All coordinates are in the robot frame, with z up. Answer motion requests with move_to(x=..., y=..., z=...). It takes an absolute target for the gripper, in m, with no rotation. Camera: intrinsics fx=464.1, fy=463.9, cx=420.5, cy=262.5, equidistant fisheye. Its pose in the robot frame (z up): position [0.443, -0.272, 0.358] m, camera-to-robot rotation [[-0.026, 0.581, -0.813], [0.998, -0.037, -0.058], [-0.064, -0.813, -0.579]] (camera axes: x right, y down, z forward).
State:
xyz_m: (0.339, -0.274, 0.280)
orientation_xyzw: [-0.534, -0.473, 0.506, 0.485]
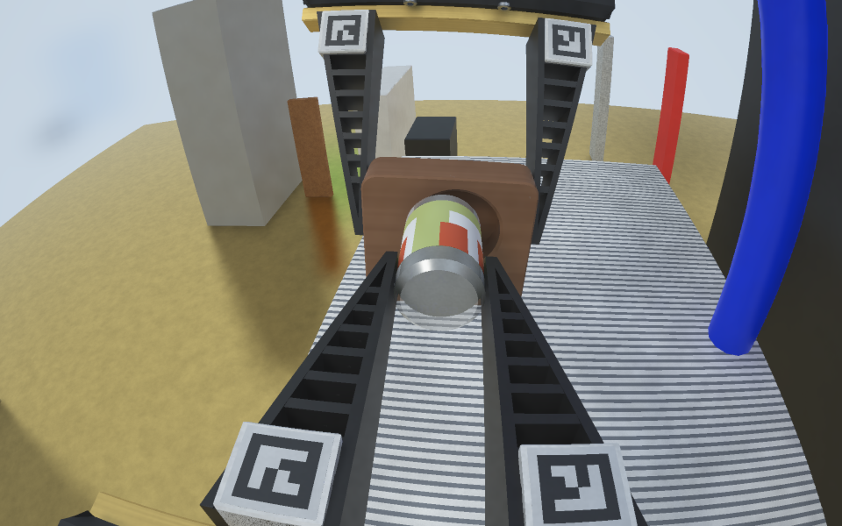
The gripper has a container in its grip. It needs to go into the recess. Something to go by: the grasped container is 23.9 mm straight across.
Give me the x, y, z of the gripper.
(0.339, -0.274, 0.280)
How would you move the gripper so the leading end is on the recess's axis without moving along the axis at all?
move_to(x=0.339, y=-0.270, z=0.275)
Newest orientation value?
[-0.534, -0.473, 0.506, 0.485]
